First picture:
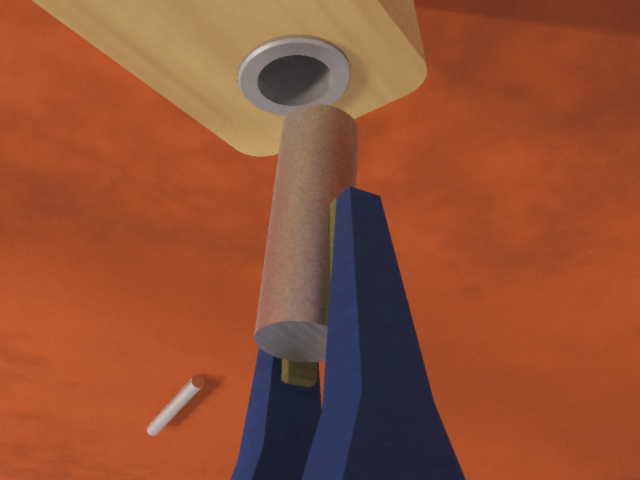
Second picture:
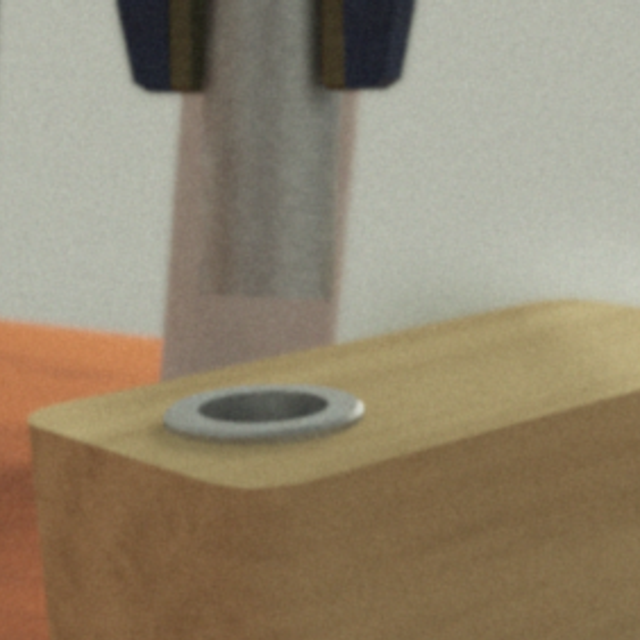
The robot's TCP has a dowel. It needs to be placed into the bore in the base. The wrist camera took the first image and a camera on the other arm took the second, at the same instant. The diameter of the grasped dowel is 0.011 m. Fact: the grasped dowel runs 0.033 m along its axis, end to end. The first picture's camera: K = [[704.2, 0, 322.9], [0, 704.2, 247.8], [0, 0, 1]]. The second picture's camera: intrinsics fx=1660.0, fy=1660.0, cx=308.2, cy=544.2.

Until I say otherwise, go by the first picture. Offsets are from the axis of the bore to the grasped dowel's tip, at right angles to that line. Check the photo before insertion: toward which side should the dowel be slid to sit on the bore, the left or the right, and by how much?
The left, 3.0 mm
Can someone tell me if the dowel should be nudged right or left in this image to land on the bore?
It should be nudged left.
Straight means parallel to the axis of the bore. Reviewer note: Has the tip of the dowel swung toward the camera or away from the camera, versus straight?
The tip has swung 6° away from the camera.
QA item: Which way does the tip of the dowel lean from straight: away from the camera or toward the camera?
The tip leans 6° away from the camera.
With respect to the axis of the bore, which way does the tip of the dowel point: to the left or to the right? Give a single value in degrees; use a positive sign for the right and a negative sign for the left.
9
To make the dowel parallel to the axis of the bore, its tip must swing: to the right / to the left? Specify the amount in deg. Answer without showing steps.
9° left
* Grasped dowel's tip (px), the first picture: (320, 131)
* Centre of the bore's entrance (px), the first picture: (294, 81)
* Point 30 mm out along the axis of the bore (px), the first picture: (310, 260)
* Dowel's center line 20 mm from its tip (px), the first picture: (309, 249)
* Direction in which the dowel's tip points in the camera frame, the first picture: [0.07, -0.84, 0.55]
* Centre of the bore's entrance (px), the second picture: (263, 406)
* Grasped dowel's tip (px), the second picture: (266, 296)
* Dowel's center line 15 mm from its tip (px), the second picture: (271, 106)
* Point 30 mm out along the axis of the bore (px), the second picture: (244, 37)
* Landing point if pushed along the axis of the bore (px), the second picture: (271, 414)
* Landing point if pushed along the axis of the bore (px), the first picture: (314, 78)
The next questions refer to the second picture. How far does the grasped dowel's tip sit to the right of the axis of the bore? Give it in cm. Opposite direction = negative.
0.07
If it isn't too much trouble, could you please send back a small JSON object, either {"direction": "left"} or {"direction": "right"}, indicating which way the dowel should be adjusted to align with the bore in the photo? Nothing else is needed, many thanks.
{"direction": "left"}
